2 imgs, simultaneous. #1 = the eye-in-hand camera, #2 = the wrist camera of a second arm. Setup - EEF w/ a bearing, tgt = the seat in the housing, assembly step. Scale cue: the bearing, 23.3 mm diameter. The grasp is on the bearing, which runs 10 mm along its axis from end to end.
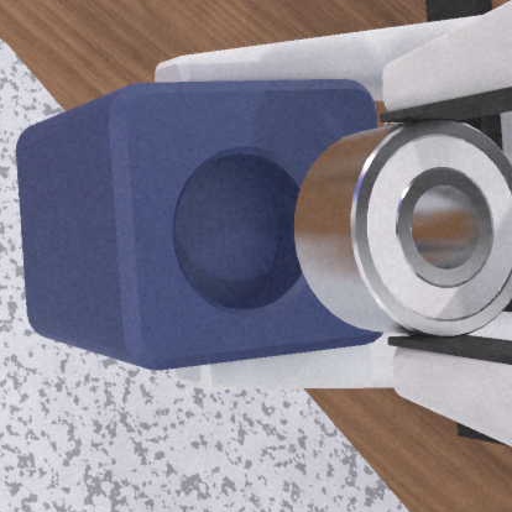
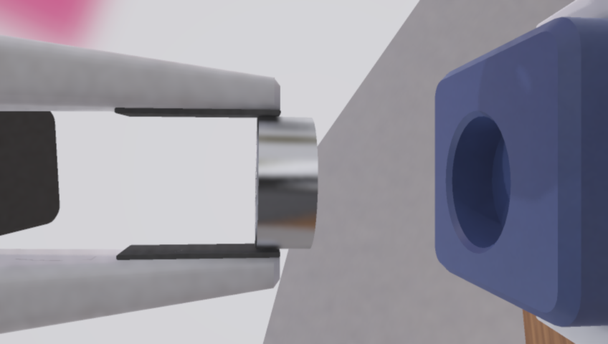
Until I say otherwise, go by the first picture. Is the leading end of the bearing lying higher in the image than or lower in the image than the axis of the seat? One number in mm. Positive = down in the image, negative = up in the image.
+0.3

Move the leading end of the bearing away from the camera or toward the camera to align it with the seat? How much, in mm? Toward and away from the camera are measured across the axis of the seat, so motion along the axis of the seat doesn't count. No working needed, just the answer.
Away, 2.1 mm
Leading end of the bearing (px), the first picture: [380, 230]
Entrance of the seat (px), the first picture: [248, 231]
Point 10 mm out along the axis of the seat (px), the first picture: [290, 230]
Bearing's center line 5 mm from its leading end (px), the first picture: [413, 228]
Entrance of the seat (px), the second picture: [473, 181]
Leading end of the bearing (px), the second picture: [309, 183]
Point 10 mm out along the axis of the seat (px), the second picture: [419, 182]
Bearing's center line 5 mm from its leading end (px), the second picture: [281, 182]
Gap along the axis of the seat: 29.6 mm
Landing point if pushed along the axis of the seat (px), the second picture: [468, 182]
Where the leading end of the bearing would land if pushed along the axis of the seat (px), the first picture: [236, 233]

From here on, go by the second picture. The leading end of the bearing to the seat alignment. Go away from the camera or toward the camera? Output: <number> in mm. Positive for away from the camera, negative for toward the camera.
-2.1
